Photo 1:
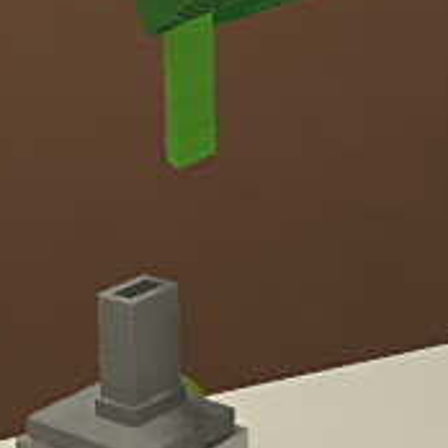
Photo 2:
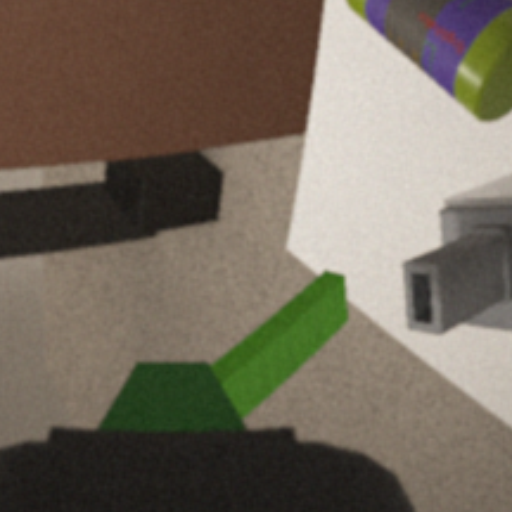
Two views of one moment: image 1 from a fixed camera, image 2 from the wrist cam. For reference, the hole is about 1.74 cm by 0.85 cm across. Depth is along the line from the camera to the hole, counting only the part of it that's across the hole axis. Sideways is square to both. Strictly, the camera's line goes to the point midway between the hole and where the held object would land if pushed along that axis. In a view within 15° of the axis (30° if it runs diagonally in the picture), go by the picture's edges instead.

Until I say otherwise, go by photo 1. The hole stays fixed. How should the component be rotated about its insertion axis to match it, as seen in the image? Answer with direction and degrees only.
counterclockwise 15 degrees
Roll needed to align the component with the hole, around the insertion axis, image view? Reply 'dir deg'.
ccw 15
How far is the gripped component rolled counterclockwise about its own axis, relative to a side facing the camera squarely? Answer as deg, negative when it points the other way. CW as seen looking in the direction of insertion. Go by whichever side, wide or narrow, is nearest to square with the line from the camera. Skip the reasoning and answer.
35
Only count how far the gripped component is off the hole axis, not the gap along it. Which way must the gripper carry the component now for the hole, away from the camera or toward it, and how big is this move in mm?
Toward the camera, 5.4 mm.
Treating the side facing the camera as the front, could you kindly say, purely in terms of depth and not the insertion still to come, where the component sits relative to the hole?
Behind it
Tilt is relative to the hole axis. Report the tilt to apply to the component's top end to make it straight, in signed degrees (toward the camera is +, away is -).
-20°
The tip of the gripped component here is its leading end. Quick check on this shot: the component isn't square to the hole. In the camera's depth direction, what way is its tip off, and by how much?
Away from the camera, 20°
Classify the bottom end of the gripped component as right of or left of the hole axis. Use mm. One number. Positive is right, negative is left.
18.8
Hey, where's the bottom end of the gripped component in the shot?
(191, 157)
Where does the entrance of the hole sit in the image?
(138, 289)
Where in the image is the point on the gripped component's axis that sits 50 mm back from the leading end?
(188, 29)
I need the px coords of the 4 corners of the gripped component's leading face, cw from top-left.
(167, 161), (203, 145), (214, 153), (178, 170)
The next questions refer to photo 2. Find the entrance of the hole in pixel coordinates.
(421, 298)
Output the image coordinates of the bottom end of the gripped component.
(337, 294)
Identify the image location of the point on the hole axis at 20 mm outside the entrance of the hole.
(378, 318)
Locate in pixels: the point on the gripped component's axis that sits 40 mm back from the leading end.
(236, 384)
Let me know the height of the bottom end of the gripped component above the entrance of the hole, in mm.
43.5 mm
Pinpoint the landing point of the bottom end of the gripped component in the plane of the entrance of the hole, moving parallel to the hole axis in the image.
(443, 252)
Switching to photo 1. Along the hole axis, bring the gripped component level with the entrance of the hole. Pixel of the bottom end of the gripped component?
(193, 282)
